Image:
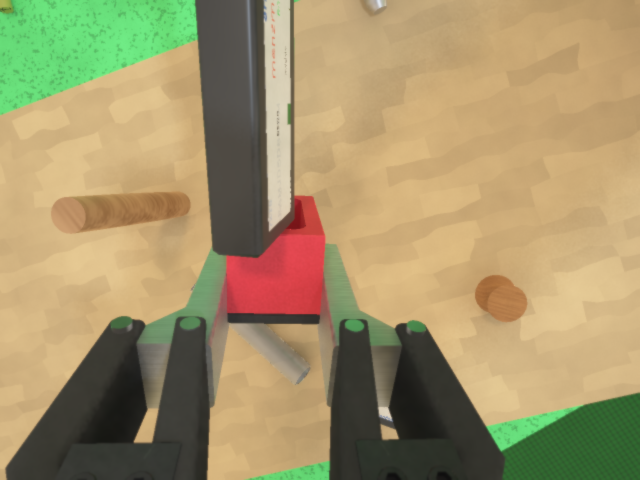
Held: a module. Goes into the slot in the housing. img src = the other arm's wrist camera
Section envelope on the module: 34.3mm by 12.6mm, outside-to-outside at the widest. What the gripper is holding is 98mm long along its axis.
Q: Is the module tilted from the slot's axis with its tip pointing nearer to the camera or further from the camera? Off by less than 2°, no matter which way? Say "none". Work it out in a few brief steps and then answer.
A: Tip at (258, 236)
50 mm back along its center line: (252, 30)
If it were straight, that would be at (261, 30)
The difference has a component of 0.5 px further from the camera
At about 0.61 px/mm, that's 0.5 / 0.61 = 0.8 mm
Its tail end leans asin(0.8 / 50) = 1° that way, so its tip points nearer to the camera
So: none
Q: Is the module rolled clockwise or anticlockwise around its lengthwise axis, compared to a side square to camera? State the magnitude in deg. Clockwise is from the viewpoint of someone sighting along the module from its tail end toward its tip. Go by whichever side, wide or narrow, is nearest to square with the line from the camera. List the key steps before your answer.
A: Across its tip, its midline runs from (240, 235) to (276, 237)
Square to the camera, that would run from (239, 236) to (277, 235)
So it's rolled about 19° clockwise
So: 19° clockwise
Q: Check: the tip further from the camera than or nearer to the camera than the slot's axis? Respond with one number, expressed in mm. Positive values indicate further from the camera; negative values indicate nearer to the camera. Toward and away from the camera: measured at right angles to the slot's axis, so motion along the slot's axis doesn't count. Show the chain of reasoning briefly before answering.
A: Tip at (258, 236), slot at (277, 211)
Gap along the axis ≈ 0.6 mm
Pushed straight in, it lands at (258, 238)
Its miss has a component of 27.6 px nearer to the camera
Scale that way ≈ 0.96 px/mm
Offset = 27.6 / 0.96 = 28.8 mm
So: -28.8
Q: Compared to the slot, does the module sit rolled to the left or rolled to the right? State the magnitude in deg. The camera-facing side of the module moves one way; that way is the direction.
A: 15° left
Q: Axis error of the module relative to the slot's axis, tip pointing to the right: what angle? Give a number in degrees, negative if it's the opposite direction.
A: 3
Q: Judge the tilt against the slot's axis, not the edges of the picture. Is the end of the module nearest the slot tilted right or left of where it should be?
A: right
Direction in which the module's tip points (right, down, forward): [-0.02, 0.94, 0.33]
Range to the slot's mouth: 14.3 cm
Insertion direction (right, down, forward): [-0.06, 0.94, 0.34]
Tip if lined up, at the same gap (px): (277, 209)
